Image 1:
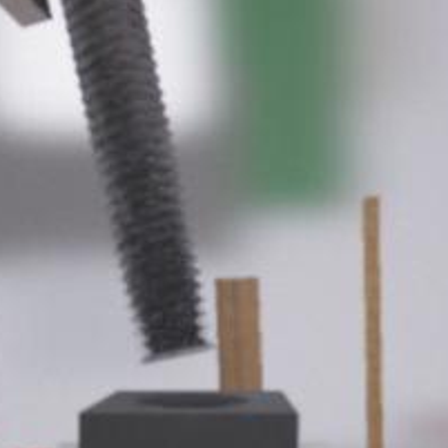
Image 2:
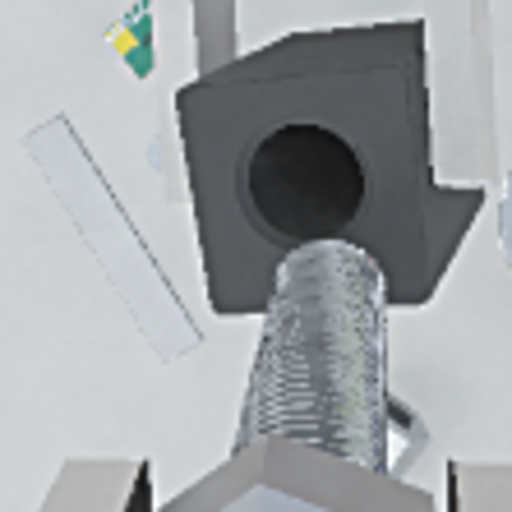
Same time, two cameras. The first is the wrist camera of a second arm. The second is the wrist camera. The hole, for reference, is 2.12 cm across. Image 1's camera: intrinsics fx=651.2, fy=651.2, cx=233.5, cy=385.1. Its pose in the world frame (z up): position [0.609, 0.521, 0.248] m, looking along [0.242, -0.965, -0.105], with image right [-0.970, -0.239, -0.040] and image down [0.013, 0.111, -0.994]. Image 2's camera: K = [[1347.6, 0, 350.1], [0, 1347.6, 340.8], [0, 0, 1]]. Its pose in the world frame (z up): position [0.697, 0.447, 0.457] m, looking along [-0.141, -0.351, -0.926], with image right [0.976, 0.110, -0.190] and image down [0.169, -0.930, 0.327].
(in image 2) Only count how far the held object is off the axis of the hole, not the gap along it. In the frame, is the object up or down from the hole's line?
It's down from the line in the frame.

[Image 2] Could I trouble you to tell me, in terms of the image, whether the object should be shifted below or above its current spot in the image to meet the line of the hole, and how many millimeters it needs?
Above, 16.4 mm

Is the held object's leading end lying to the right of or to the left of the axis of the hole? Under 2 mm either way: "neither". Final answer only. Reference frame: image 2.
right

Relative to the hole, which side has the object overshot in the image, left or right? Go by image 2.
Right

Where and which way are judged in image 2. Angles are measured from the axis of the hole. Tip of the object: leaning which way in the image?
Left

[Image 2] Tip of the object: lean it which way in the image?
Right
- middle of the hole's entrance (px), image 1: (192, 400)
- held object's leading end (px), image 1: (178, 357)
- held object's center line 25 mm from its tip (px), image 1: (156, 254)
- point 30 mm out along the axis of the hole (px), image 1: (191, 259)
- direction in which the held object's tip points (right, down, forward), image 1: [0.20, 0.98, 0.06]
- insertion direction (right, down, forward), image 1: [0.00, 1.00, 0.09]
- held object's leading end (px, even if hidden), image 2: (329, 291)
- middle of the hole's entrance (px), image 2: (303, 185)
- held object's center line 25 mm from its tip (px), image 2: (323, 342)
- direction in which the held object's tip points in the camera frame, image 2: [0.02, -0.35, 0.94]
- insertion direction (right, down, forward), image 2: [0.23, -0.34, 0.91]
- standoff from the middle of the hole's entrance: 8.5 mm
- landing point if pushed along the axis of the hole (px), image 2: (340, 277)
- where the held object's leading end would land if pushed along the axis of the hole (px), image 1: (178, 392)
